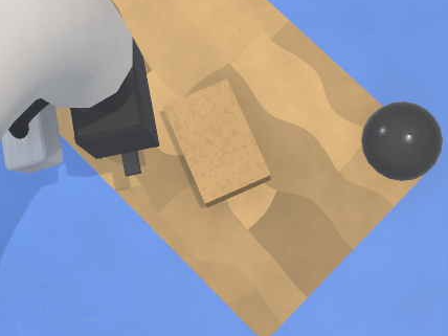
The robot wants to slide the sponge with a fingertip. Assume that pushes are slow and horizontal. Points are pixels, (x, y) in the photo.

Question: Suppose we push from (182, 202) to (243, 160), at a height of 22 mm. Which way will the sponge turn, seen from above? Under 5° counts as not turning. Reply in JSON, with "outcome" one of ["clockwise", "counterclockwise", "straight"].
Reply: {"outcome": "counterclockwise"}
